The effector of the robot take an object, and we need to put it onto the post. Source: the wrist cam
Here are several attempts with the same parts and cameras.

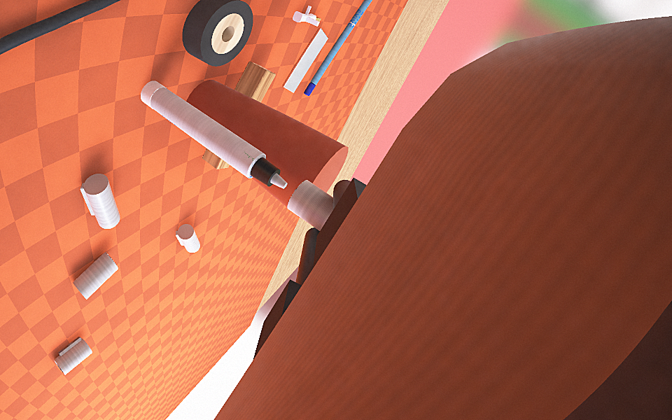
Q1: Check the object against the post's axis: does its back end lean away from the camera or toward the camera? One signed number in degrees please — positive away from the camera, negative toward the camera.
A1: 0
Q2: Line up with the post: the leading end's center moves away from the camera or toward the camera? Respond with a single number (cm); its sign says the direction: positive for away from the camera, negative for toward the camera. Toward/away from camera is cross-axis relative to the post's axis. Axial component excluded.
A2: 0.00

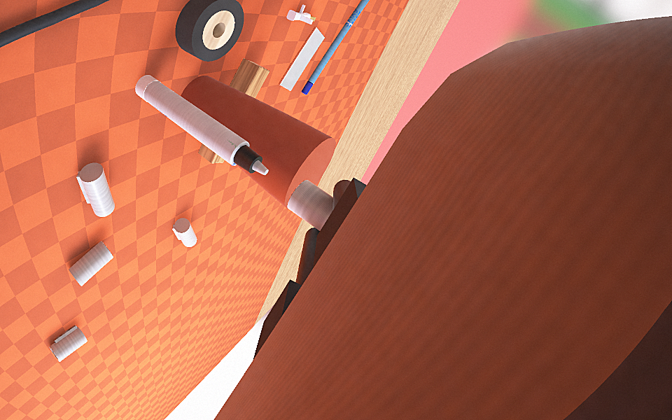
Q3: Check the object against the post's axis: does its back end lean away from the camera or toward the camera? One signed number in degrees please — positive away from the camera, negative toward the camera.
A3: 0
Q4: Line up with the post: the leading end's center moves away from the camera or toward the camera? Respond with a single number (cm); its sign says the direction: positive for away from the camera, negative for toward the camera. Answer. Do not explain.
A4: 0.01

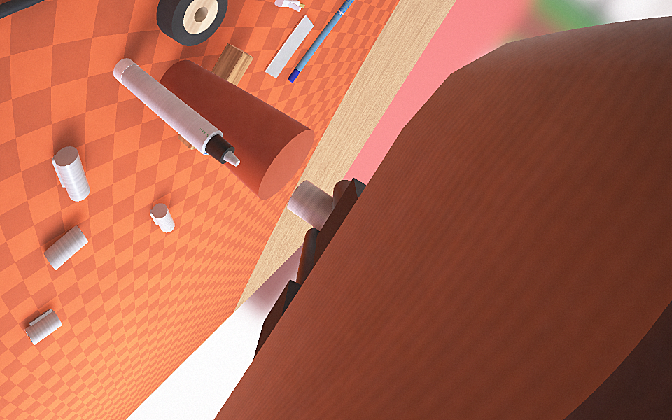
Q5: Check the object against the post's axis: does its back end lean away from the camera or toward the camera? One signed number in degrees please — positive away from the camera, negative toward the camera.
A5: -1
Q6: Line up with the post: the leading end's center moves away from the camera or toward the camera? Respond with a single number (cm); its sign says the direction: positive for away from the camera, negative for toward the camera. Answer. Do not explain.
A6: -0.59

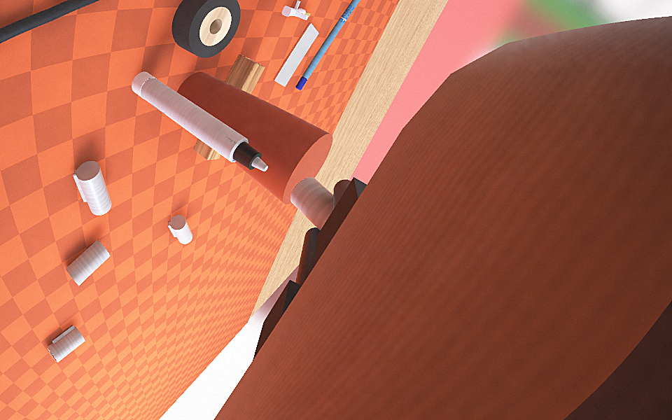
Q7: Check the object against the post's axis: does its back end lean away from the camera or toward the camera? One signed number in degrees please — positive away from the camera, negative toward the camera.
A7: -18
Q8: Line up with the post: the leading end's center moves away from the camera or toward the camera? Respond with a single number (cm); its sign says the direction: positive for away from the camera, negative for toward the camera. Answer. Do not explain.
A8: -0.46
